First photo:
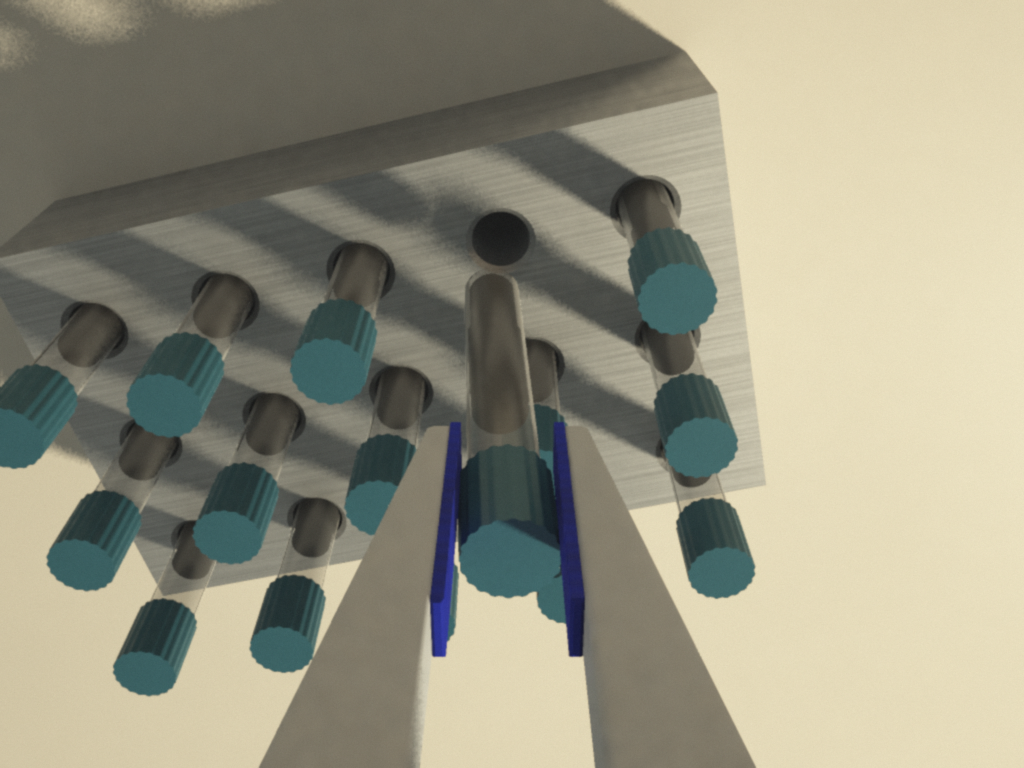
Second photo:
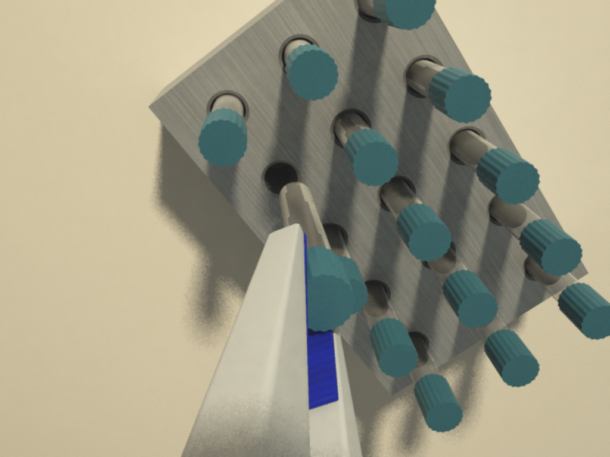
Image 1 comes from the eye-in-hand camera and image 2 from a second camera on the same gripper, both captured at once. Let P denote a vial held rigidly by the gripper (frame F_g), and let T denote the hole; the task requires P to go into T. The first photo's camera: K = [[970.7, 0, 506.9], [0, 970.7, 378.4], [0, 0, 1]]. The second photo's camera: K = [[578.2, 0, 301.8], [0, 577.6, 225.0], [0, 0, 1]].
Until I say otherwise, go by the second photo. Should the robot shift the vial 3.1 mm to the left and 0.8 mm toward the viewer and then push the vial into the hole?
No. Swing the vial's back end 3° away from the viewer, pivoting on its tip. Then make that move, and slide it straight in.

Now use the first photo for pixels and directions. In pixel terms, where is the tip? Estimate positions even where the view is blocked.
(491, 290)

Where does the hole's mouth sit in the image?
(500, 241)

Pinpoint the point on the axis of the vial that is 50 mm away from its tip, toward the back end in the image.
(504, 464)

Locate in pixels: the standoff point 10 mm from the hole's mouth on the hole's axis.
(500, 262)

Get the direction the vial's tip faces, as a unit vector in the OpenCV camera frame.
[-0.05, -0.52, 0.85]

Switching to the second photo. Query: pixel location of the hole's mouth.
(281, 179)

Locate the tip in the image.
(294, 196)

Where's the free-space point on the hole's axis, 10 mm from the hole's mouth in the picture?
(282, 189)

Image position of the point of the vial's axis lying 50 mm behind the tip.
(313, 264)

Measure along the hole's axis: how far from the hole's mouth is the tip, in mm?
15.2 mm

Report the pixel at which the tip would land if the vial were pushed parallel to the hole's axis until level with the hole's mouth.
(291, 180)

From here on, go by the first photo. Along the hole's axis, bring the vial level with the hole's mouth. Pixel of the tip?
(492, 255)

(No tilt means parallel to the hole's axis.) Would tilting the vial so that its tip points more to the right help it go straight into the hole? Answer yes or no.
yes
